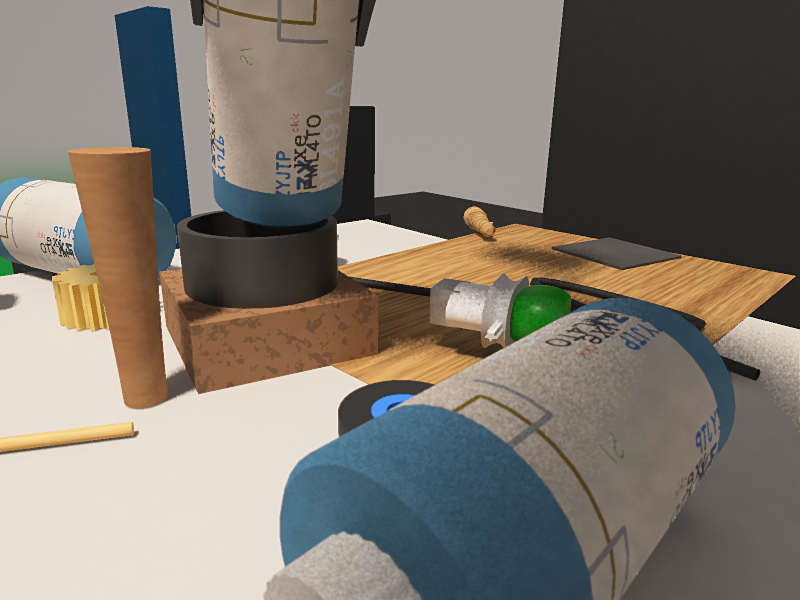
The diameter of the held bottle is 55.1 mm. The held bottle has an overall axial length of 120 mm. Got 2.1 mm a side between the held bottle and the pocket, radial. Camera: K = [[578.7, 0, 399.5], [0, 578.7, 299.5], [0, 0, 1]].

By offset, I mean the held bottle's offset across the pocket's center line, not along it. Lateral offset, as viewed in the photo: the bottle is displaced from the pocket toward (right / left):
Right

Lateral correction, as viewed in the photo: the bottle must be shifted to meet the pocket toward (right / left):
Left

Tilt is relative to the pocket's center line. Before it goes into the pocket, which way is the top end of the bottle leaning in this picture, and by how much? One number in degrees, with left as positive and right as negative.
-3°

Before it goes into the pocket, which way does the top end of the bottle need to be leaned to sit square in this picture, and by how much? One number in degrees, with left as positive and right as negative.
3°

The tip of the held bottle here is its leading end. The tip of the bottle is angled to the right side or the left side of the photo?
It is angled to the left side.

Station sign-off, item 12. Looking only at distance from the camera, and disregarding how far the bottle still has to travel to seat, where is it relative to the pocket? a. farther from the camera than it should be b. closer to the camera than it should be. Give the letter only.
a

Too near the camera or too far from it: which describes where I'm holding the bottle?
Too far from it.

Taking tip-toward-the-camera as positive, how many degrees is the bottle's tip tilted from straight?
-17 degrees

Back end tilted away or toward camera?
toward
